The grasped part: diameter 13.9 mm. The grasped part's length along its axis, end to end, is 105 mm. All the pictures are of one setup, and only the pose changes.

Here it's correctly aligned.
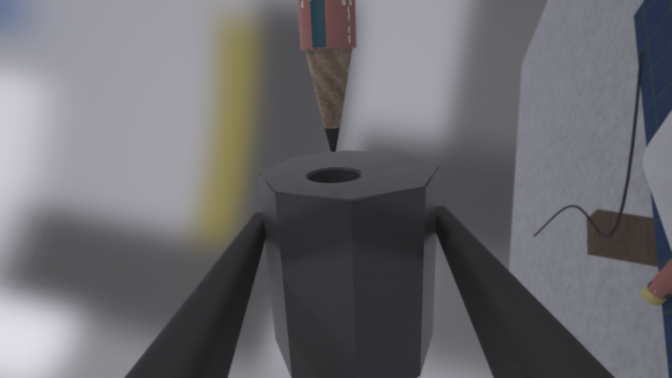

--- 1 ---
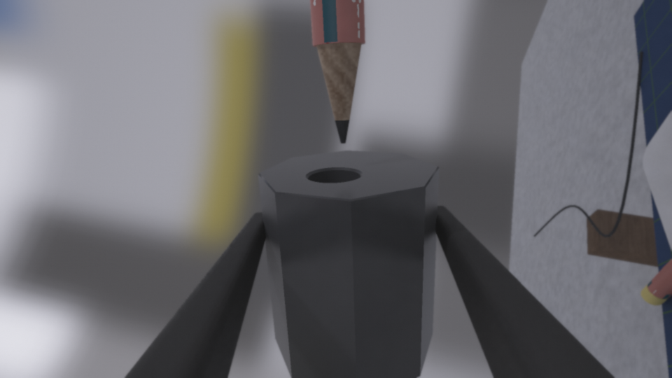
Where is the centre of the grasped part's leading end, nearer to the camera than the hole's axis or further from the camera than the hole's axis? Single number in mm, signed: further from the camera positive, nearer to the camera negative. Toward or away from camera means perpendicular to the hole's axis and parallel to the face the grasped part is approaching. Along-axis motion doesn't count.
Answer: 5
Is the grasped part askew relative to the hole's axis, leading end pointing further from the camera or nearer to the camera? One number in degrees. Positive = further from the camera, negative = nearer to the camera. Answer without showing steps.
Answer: -2.7
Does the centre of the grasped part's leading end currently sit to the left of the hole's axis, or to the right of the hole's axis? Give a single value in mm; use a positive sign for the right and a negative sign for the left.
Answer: 3
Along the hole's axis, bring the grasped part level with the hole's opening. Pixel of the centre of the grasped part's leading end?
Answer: (344, 169)
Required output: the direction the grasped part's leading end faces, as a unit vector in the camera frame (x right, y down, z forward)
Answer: [0.05, 0.96, 0.26]
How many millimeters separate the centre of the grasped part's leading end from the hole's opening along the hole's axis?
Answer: 8 mm
